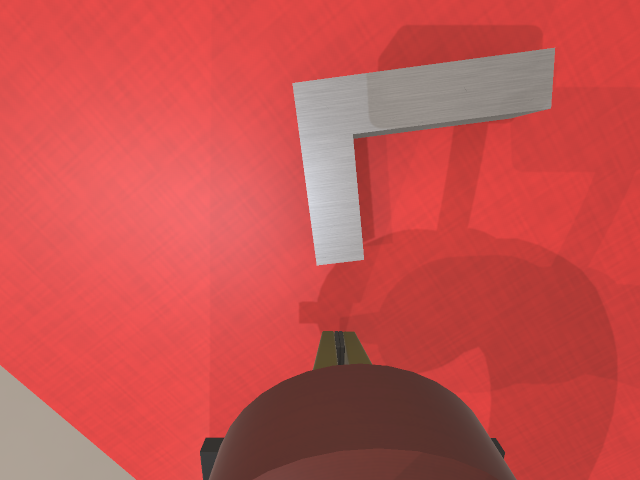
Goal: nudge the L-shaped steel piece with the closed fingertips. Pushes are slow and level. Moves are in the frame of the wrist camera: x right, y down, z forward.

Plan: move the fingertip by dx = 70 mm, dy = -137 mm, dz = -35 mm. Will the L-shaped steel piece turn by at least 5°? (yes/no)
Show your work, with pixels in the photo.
The push goes from (338, 342) to (505, 52).
In the photo, it goes mostly up.
The center of mass is at (383, 138).
The push's line passes right of the center of mass.
Pushing up, right of the center of mass, turns it counterclockwise.
Answer: yes

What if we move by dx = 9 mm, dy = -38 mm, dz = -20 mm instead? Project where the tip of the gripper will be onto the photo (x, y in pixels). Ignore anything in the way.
(359, 278)
